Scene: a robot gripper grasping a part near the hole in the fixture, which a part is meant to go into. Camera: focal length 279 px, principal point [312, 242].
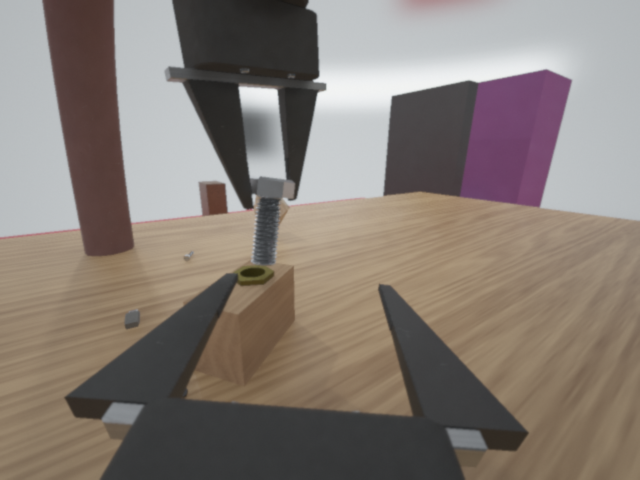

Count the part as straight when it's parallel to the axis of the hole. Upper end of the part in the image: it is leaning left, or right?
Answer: right
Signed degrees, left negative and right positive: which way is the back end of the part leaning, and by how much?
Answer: +8.0°
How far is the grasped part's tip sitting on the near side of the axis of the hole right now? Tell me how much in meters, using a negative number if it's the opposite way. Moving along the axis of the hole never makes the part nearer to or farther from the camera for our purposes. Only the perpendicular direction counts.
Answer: 0.0061
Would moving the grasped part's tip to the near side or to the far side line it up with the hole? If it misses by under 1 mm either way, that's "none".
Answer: far side
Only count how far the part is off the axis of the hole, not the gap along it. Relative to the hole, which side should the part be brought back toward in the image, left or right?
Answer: Left
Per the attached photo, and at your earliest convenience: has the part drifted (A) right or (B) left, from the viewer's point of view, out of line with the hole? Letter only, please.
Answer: A
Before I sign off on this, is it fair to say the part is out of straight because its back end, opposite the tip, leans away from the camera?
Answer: Yes
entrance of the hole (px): [252, 272]
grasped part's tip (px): [263, 262]
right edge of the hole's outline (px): [265, 271]
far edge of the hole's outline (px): [252, 267]
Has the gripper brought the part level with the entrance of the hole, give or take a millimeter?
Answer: no
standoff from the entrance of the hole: 0.0100 m
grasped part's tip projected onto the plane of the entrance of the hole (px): [264, 274]
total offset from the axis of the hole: 0.0108 m
